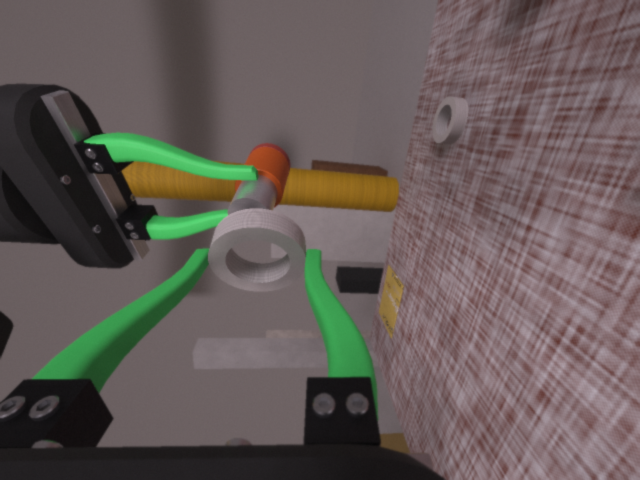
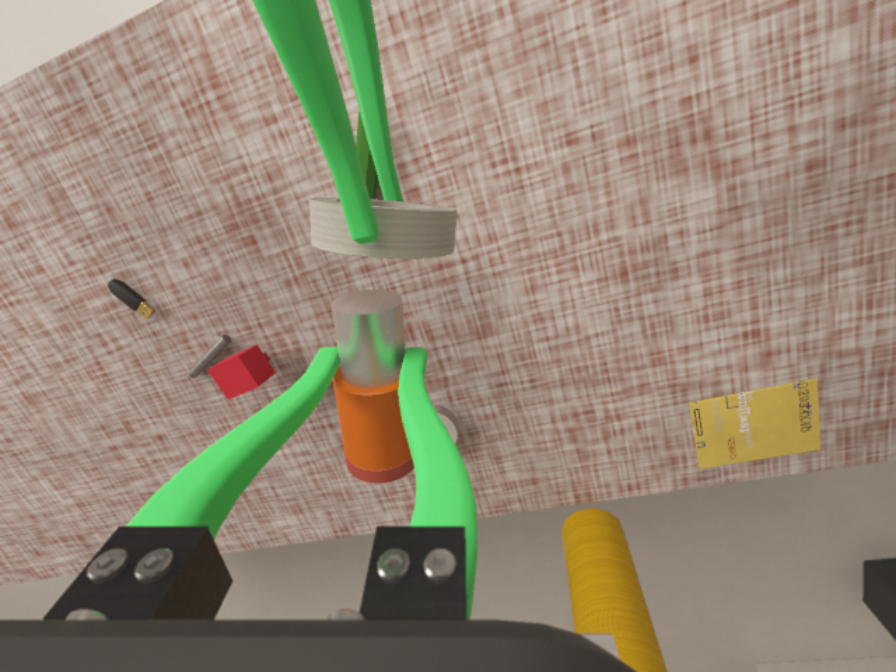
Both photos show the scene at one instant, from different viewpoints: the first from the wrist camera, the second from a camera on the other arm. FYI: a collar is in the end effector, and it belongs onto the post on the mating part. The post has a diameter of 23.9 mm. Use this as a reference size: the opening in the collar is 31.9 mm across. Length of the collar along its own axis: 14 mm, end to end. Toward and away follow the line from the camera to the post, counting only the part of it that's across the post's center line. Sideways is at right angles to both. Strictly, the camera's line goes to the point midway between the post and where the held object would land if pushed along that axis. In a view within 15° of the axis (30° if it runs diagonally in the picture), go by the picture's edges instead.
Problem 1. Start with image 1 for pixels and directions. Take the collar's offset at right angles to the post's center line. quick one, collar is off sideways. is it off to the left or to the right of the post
to the right
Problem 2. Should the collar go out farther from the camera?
No
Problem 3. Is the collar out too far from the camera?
Yes
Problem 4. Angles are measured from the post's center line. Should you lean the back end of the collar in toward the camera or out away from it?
toward
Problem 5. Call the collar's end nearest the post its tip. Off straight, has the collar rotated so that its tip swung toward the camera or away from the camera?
Toward the camera
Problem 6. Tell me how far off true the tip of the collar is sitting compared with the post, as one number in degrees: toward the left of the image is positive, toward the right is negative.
7°
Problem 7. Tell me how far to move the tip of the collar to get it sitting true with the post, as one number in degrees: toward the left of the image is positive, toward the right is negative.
-7°
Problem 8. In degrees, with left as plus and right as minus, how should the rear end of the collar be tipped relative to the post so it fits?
+7°
